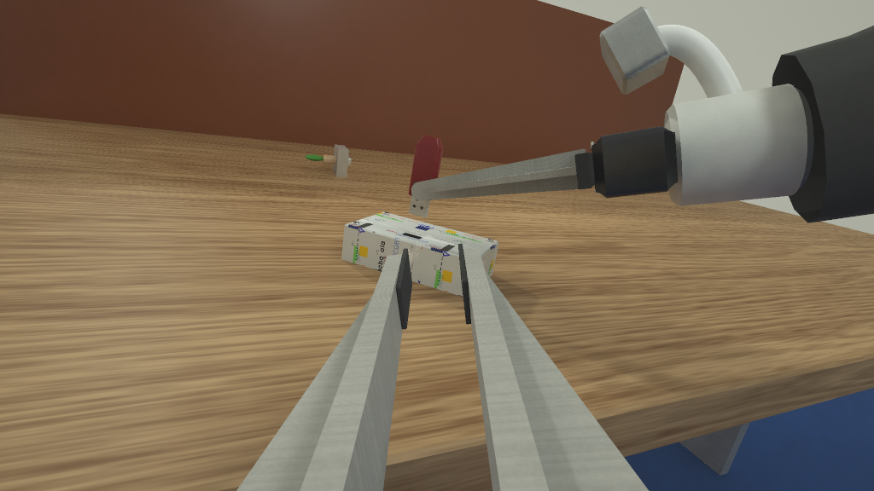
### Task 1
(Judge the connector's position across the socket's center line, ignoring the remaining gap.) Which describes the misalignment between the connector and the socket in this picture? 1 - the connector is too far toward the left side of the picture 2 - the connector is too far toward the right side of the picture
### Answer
2

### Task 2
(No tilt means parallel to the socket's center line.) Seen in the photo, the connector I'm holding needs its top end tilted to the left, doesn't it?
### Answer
Yes

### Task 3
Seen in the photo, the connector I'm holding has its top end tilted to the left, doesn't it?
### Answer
No

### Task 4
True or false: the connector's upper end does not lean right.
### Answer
false
